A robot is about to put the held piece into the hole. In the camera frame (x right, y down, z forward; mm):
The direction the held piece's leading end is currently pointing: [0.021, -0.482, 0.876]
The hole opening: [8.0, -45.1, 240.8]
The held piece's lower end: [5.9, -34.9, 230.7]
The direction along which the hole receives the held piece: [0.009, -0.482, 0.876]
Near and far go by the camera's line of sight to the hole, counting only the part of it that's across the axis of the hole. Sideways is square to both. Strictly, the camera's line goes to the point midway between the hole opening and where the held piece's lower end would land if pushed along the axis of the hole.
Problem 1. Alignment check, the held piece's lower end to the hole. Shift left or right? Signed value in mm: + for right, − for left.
2.3
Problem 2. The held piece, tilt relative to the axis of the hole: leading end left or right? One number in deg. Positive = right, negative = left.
0.7
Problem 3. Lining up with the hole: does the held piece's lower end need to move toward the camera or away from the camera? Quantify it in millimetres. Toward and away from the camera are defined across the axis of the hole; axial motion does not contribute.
3.9 mm toward
